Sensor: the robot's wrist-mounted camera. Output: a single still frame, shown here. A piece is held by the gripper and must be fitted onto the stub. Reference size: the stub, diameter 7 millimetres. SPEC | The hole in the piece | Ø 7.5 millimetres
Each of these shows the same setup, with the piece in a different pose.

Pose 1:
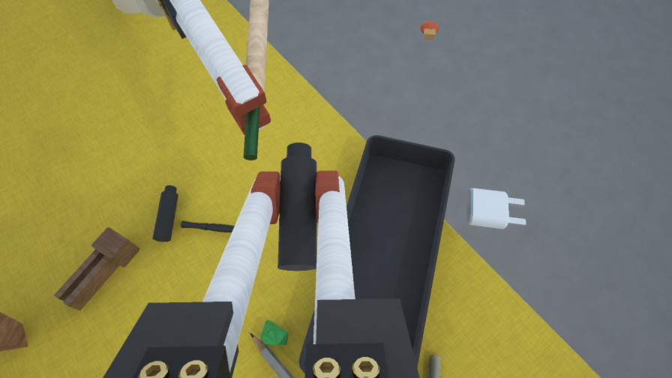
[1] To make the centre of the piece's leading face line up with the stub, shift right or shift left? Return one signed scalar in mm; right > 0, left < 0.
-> -23.9
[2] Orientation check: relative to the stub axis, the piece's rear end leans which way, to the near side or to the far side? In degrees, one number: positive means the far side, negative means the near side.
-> 0
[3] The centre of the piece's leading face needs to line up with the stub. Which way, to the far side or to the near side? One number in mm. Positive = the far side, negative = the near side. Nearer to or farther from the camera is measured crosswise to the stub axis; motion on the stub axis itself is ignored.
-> 14.9
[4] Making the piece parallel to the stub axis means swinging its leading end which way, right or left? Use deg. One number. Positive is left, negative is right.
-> 0
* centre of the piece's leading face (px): (299, 147)
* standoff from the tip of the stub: 0.1 mm

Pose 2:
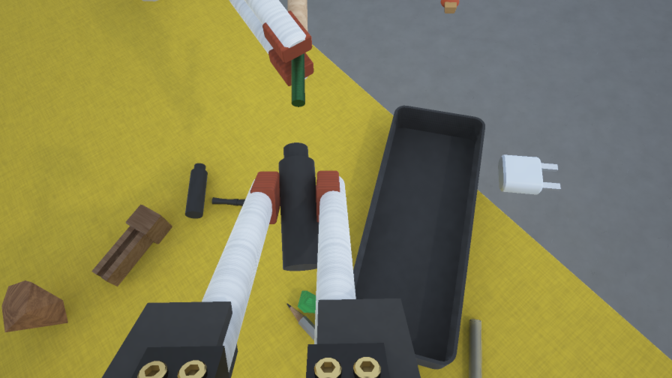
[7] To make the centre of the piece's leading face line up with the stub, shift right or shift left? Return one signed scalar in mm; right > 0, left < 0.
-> 1.5
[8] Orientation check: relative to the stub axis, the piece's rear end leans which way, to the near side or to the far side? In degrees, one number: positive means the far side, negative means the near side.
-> 0
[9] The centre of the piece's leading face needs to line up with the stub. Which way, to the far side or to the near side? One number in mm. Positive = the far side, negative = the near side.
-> 0.3
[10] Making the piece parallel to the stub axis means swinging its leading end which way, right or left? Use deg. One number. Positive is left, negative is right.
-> -3
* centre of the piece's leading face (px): (295, 147)
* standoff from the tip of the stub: 25.2 mm

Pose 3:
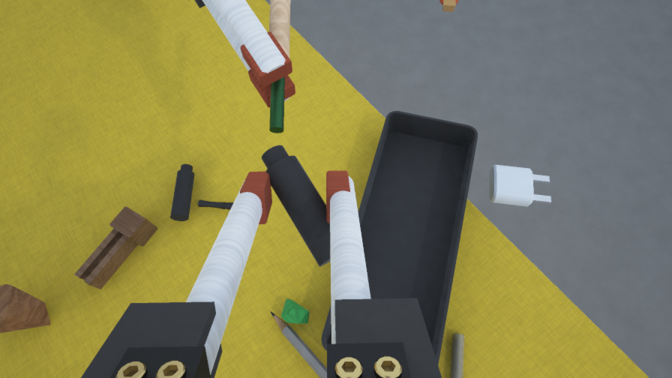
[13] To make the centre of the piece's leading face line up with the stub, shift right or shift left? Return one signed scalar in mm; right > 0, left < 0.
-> 1.8
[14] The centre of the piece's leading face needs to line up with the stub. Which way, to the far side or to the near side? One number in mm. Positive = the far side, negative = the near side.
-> 0.3
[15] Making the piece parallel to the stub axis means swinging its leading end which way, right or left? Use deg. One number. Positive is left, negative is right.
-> -31
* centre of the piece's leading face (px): (272, 152)
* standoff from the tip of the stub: 11.8 mm

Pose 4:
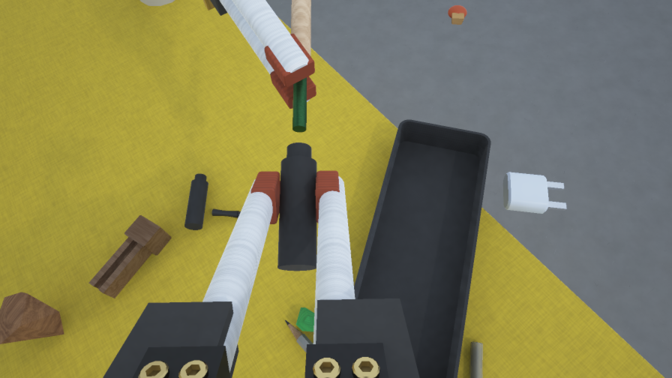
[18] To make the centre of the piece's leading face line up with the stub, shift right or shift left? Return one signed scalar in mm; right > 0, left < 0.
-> 0.0
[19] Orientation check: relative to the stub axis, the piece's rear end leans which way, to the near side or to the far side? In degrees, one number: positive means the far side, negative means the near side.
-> 0
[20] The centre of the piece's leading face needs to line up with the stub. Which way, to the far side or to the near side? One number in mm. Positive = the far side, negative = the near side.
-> 0.0
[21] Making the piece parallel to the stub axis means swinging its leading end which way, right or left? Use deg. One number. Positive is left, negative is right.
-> 0
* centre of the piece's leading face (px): (299, 147)
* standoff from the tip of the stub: 10.2 mm

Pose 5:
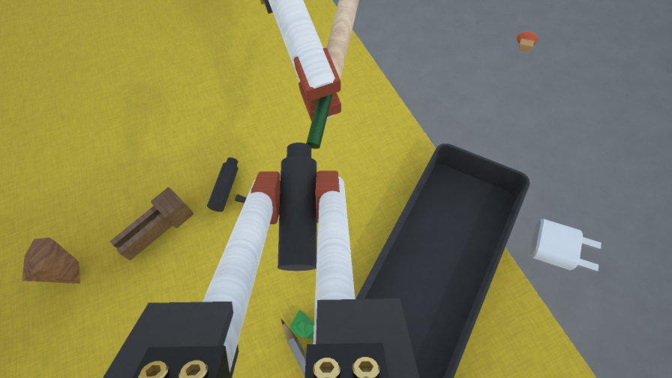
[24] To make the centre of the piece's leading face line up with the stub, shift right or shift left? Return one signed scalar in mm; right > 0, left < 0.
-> 6.2
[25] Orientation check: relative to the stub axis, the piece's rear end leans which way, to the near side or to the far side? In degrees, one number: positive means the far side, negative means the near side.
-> -3
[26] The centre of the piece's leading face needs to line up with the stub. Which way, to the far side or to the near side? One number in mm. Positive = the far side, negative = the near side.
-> -1.7
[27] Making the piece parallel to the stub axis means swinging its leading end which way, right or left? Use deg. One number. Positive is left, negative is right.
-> -12
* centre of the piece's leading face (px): (299, 147)
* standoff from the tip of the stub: 2.1 mm

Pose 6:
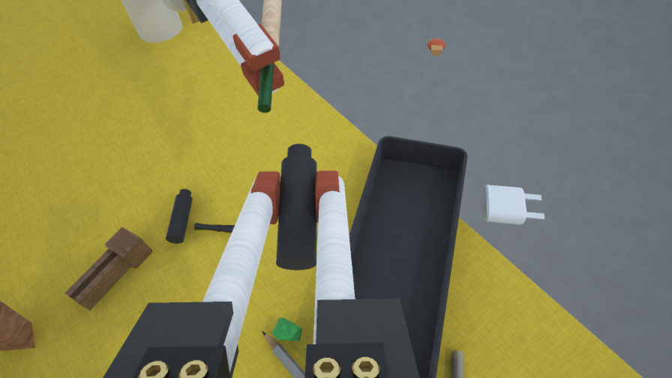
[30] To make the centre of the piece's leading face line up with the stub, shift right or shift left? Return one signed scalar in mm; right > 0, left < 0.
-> -18.9
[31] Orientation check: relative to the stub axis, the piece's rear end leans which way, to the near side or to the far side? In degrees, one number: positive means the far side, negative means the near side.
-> -1
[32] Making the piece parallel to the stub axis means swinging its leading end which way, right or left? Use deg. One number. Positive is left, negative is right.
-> 0
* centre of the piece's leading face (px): (299, 150)
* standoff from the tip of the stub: 26.0 mm

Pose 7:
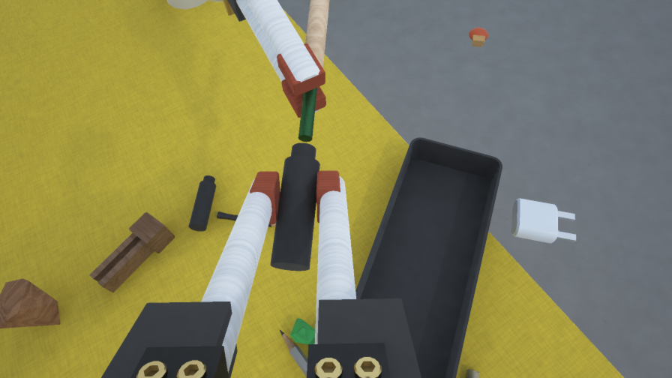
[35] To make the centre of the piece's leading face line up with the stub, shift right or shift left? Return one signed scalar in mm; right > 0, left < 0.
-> 0.0
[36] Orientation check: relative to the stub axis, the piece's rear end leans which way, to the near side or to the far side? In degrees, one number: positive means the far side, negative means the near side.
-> 0
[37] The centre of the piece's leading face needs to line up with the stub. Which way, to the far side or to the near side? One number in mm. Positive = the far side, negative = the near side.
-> -0.1
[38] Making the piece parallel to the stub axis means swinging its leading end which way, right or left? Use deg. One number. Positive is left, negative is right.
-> 1
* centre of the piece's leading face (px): (304, 148)
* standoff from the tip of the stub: 5.4 mm

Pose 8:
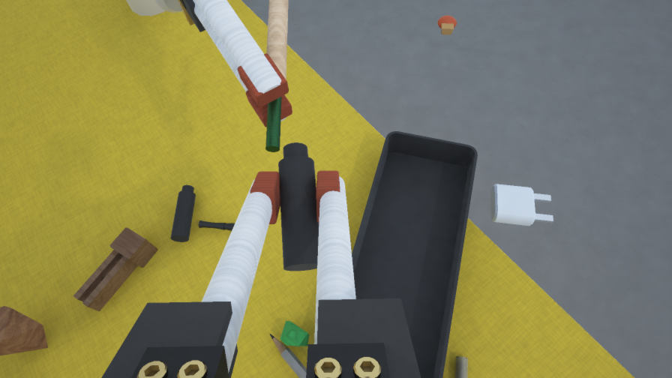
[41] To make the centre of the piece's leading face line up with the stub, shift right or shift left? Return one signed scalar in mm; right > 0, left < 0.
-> -10.9
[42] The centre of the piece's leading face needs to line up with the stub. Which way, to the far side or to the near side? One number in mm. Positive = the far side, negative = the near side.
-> 4.2
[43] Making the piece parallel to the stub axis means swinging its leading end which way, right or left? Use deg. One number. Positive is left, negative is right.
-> -4
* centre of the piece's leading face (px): (295, 147)
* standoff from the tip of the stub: 0.9 mm
